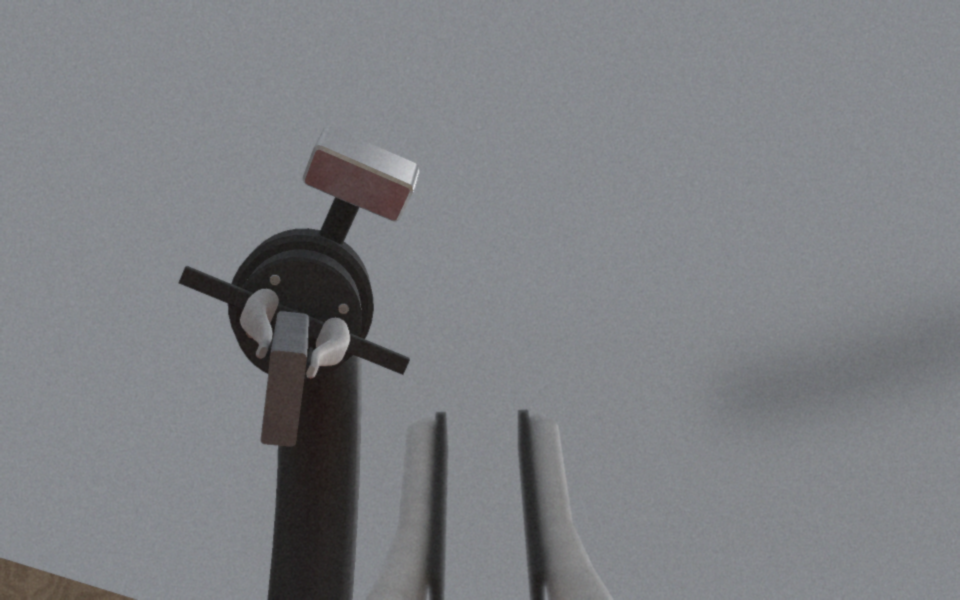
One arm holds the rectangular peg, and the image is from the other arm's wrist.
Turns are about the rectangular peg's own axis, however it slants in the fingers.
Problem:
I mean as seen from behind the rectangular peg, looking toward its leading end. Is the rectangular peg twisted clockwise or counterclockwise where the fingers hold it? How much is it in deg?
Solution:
16.0 degrees clockwise

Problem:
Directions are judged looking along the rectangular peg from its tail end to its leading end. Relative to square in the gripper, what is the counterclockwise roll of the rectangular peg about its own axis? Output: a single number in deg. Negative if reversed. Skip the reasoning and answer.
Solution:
-16.0

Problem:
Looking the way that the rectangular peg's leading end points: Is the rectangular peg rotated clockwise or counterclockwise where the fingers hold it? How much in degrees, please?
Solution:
16.0 degrees clockwise

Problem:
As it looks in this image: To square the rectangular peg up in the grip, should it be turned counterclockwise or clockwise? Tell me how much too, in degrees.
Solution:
16.0 degrees clockwise
